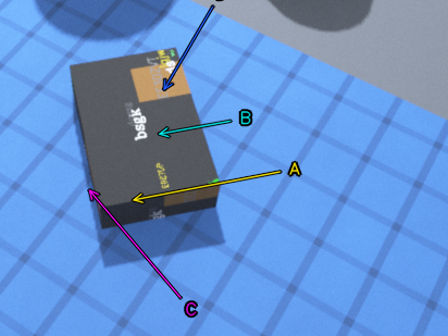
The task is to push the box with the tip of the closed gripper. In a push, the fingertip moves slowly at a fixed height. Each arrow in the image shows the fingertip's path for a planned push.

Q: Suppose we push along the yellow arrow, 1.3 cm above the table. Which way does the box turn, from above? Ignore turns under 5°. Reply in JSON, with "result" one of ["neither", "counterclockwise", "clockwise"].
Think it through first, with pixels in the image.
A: The push goes from (280, 171) to (133, 199).
In the image, it goes mostly left.
The center of mass is at (140, 134).
The push's line passes below the center of mass.
Pushing left, below the center of mass, turns it clockwise.
Answer: {"result": "clockwise"}
